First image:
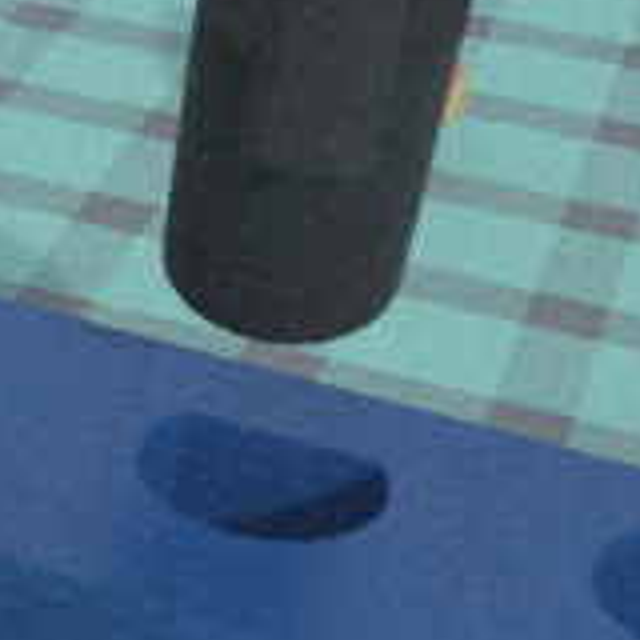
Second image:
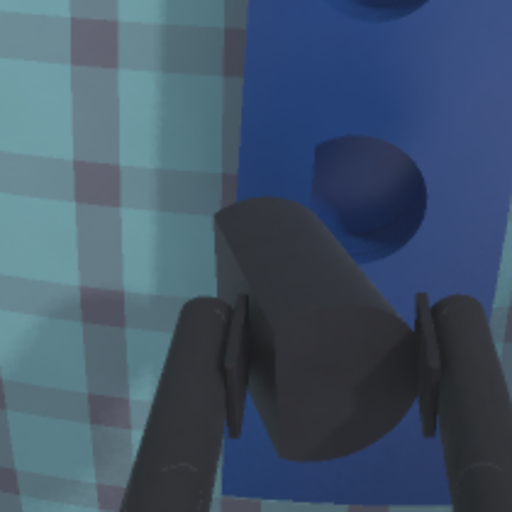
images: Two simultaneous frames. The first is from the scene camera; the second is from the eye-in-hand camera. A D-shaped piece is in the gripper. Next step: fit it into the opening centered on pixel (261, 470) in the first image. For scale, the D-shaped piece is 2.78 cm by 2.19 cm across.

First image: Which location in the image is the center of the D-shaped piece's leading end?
(281, 256)
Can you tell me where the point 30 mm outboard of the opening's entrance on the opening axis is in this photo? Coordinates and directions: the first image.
(306, 242)
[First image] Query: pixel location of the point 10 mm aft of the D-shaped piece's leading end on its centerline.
(293, 196)
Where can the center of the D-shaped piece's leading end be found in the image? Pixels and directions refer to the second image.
(259, 265)
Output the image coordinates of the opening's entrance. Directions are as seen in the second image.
(354, 202)
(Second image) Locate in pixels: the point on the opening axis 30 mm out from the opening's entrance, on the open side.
(358, 277)
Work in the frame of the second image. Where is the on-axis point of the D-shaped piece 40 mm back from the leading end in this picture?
(330, 385)
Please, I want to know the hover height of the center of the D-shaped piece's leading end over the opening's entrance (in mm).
18.7 mm
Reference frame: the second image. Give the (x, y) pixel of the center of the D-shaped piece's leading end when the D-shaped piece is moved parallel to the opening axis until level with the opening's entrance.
(266, 220)
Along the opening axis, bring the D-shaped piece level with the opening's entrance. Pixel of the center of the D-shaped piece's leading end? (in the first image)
(255, 391)
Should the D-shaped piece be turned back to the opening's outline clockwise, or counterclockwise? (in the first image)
clockwise
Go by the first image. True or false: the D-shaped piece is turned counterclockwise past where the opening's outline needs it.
True
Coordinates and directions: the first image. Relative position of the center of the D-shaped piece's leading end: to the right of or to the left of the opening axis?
left
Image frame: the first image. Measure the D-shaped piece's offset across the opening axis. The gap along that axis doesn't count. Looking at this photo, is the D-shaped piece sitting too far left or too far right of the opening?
It's sitting too far left.
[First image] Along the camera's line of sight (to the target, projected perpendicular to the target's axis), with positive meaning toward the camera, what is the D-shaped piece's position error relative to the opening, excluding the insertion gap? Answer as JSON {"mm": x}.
{"mm": -17.6}
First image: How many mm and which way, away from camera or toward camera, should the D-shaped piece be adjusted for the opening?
17.6 mm toward the camera.
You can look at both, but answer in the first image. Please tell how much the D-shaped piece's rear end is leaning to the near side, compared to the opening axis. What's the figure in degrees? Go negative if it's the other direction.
19
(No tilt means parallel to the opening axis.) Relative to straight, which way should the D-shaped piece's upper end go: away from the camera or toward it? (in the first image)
Its upper end should go away from the camera.
